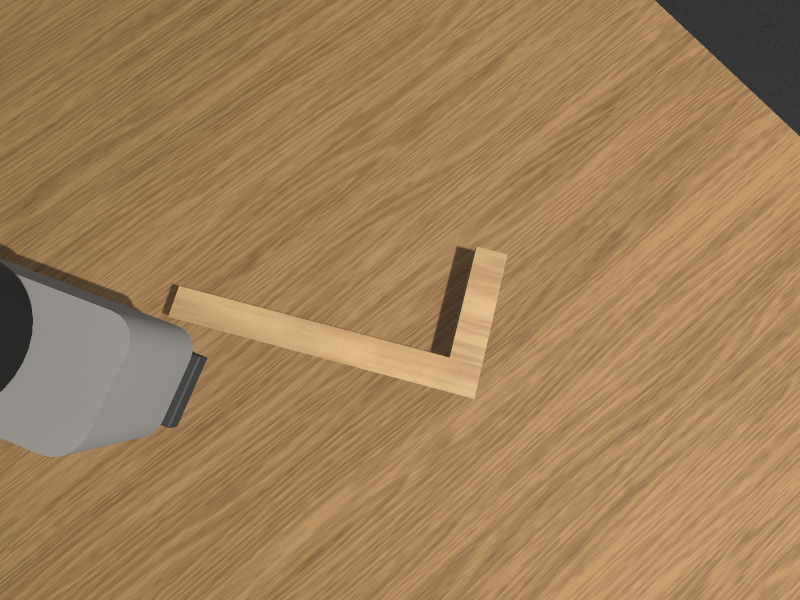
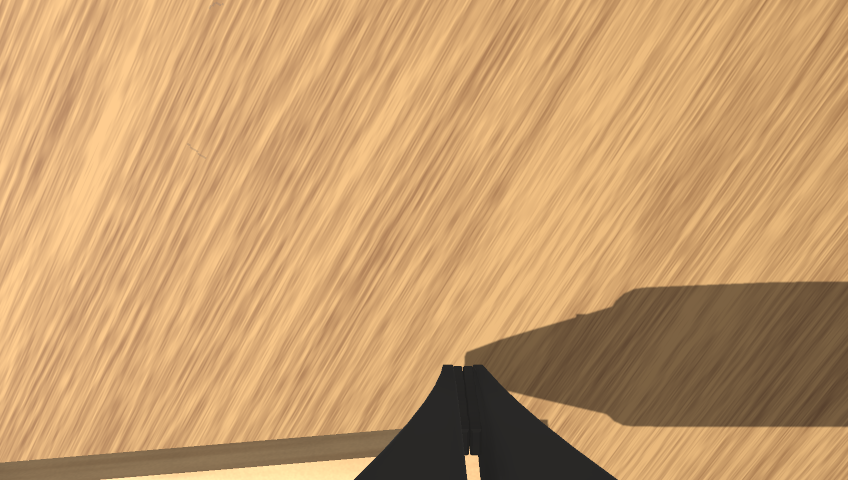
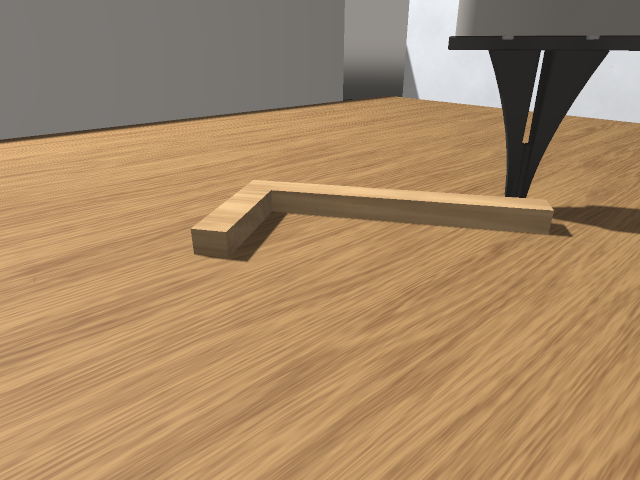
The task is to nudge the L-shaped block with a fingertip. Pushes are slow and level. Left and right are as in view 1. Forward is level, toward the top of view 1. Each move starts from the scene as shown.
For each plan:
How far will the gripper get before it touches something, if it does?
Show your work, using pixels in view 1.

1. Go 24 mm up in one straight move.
Path of the gripper's tip: (183, 356) to (157, 353)
Height above the table: 6 mm to 30 mm
Nothing is in the way.
Answer: All the way

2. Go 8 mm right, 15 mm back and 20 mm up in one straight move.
Path of the gripper's tip: (183, 356) to (177, 387)
Height above the table: 6 mm to 26 mm
Nothing is in the way.
Answer: All the way

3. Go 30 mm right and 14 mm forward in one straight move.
Path of the gripper's tip: (183, 356) to (244, 329)
Height above the table: 6 mm to 6 mm
After 18 mm, a finger hits the L-shaped block at (207, 327).
Answer: About 18 mm

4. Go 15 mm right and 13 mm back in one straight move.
Path of the gripper's tip: (183, 356) to (211, 383)
Height above the table: 6 mm to 6 mm
Nothing is in the way.
Answer: All the way
